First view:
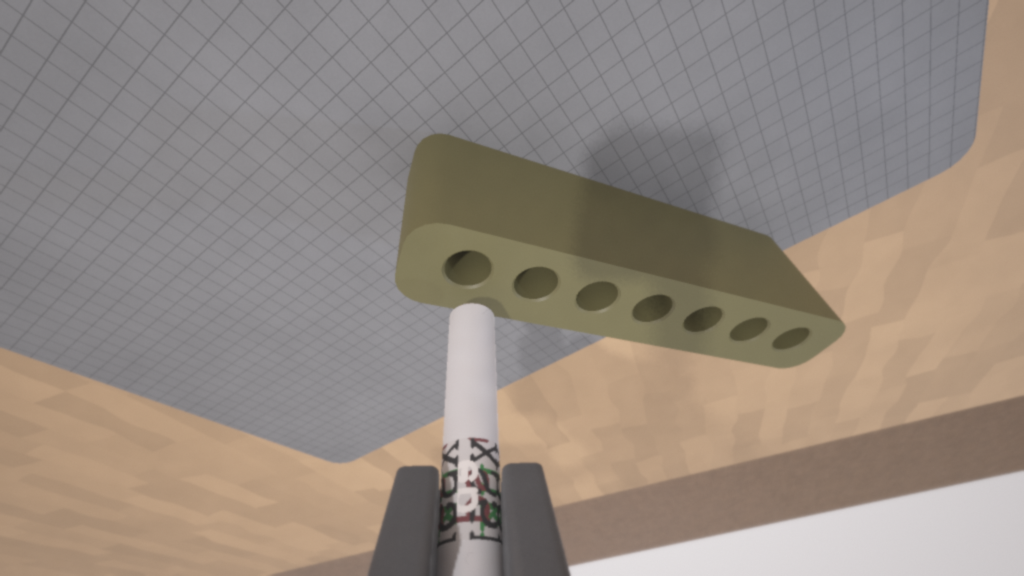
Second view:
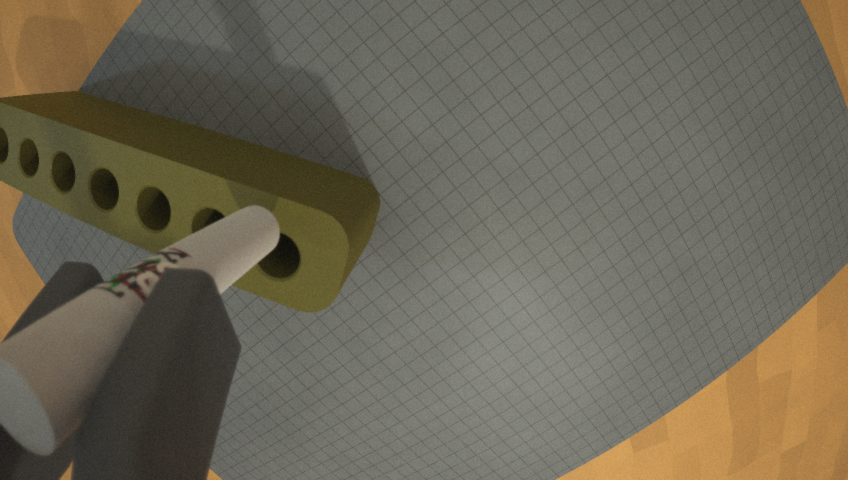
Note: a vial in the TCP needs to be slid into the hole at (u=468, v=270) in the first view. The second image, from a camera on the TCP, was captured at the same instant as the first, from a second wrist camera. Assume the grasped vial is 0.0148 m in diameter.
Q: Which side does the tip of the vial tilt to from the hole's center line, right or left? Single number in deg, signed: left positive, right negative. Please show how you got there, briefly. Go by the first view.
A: Tip at (472,315)
50 mm back along its center line: (470,466)
If it were straight, that would be at (479,462)
The difference has a component of 8.6 px left
At about 3.94 px/mm, that's 8.6 / 3.94 = 2.2 mm
Its back end leans asin(2.2 / 50) = 3° that way, so its tip points right
=> -3
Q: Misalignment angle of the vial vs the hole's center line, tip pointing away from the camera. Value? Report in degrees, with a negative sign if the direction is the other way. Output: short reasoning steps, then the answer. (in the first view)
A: Tip at (472,315)
50 mm back along its center line: (470,466)
If it were straight, that would be at (479,462)
The difference has a component of 3.8 px away from the camera
At about 1.68 px/mm, that's 3.8 / 1.68 = 2.3 mm
Its back end leans asin(2.3 / 50) = 3° that way, so its tip points towards the camera
=> -3
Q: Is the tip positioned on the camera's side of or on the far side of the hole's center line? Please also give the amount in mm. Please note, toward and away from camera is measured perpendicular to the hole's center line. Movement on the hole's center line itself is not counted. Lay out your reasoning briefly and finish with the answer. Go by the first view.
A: The first view: tip at (472,315), hole at (468,270)
The second view: tip at (257,229), hole at (276,256)
Let g be the gap along the axis, d the offset away from the first view's camera, and s the offset to the right in the first view
s ≈ 0.6 mm
In the first view it looks 15.3 mm out along the axis: 0.67 g + 0.74 d = 15.3
In the second view it looks -1.0 mm out along the axis: 0.5 g - 0.54 d + 0.68 s = -1.0
Solving: g = 9.9 mm, d = 11.7 mm
=> 11.7 mm to the far side
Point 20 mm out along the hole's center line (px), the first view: (470,315)
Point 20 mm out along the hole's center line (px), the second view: (250,280)
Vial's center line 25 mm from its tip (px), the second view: (219,254)
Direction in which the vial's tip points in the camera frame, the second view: [0.02, -0.26, 0.97]
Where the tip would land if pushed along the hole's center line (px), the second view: (270,220)
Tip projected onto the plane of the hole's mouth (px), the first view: (471,295)
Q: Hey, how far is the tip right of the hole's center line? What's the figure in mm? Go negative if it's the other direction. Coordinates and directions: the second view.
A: -0.9
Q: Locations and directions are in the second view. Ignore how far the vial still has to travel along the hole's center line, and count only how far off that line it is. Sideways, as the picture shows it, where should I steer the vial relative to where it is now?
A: Further right
